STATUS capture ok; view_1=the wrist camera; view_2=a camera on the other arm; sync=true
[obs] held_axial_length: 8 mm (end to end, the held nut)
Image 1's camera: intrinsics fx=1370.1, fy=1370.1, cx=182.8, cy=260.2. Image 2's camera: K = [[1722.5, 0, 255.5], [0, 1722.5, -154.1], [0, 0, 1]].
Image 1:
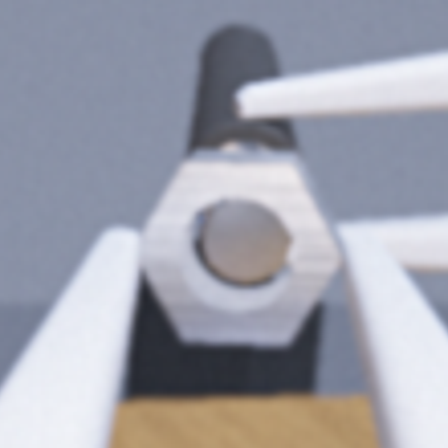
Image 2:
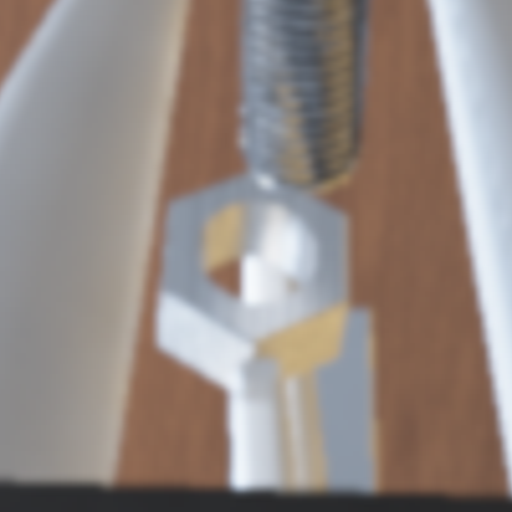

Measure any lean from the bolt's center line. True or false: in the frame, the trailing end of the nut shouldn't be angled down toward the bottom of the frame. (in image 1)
False

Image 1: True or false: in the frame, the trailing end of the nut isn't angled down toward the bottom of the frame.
True

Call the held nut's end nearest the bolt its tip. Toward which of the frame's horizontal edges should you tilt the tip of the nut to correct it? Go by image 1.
Toward the top edge

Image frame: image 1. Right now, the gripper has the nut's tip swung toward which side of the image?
Right

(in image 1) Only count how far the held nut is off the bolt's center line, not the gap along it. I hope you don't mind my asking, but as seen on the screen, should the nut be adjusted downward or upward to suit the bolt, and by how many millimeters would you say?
Downward, 3.6 mm

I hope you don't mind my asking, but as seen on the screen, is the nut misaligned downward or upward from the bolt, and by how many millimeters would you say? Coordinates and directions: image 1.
Upward, 3.6 mm

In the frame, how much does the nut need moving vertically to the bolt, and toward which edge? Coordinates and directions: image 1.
3.6 mm, toward the bottom edge
